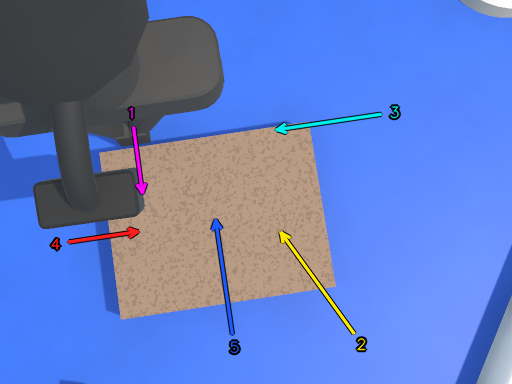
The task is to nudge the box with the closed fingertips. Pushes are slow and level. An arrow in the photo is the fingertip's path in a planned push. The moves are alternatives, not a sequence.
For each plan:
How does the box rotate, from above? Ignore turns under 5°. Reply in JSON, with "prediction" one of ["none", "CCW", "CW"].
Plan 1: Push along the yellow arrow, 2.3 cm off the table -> {"prediction": "CCW"}
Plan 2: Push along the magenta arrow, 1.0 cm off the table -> {"prediction": "CCW"}
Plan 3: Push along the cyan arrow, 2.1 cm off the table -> {"prediction": "CCW"}
